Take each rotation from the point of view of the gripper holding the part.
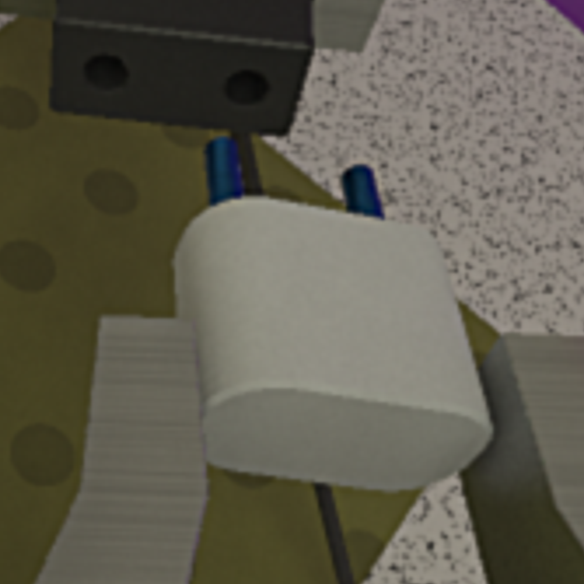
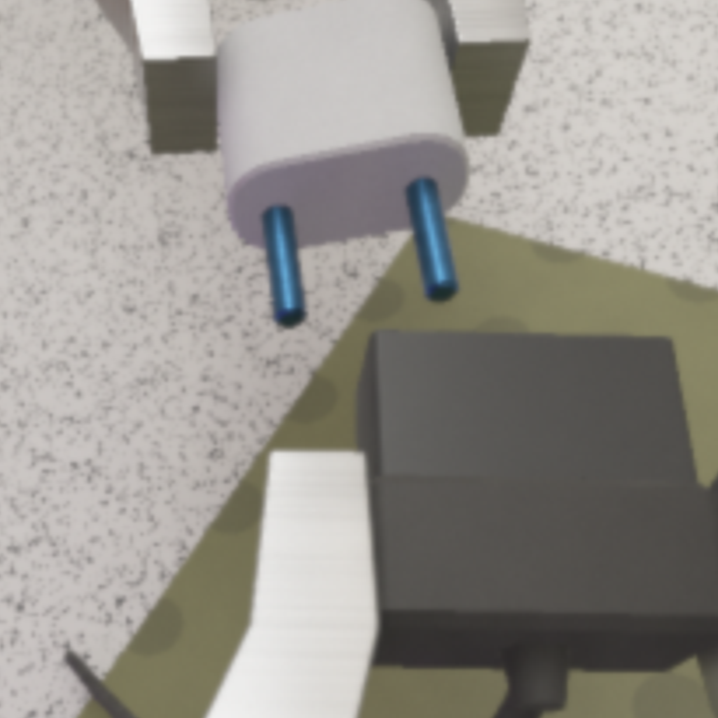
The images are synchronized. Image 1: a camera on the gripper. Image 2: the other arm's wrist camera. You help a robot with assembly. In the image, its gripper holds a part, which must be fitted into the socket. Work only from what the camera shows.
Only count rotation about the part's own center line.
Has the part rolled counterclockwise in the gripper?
no
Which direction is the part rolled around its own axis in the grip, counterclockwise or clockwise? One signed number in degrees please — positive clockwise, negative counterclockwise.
10
